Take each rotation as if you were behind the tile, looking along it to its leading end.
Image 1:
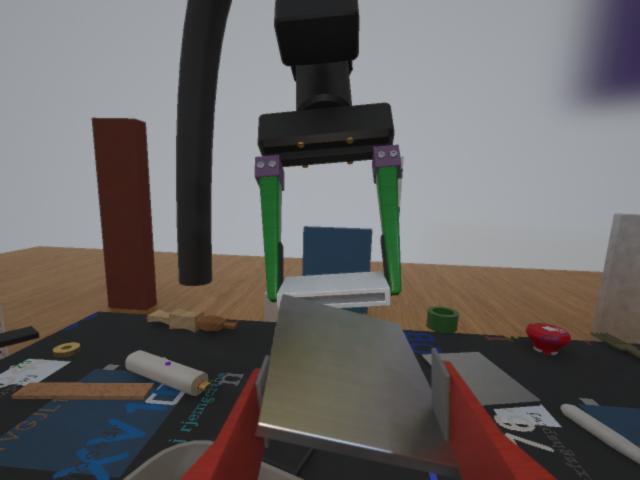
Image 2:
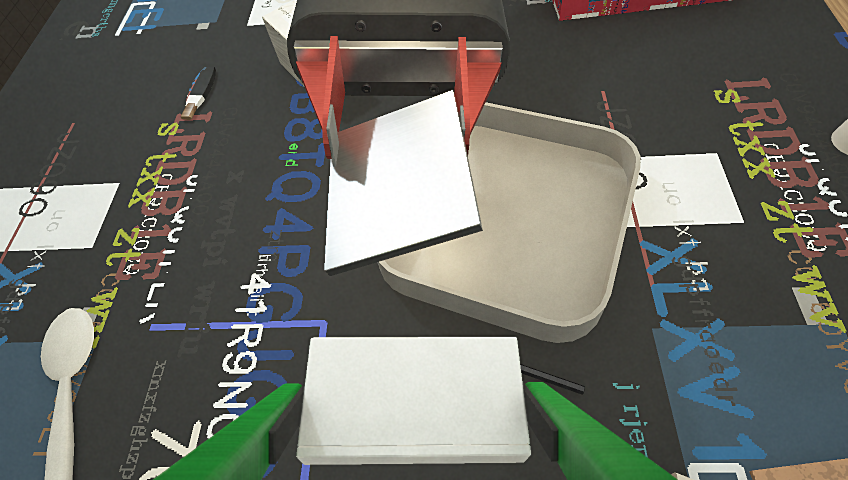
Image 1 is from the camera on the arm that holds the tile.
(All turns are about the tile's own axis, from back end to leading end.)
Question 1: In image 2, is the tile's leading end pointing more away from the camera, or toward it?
Toward
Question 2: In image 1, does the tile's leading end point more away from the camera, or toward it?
Away
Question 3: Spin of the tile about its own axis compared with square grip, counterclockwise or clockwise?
Clockwise
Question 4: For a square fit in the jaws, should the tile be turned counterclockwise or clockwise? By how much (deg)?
Counterclockwise, 21°
